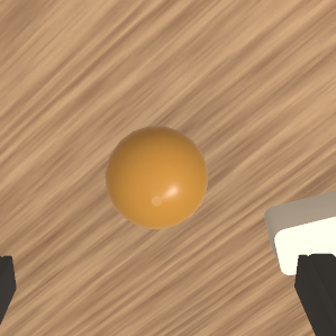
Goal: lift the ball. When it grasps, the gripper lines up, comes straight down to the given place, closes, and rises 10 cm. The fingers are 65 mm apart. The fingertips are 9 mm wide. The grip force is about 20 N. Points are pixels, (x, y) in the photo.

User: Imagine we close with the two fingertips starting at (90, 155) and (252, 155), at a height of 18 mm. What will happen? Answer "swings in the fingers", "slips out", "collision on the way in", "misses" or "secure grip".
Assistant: secure grip
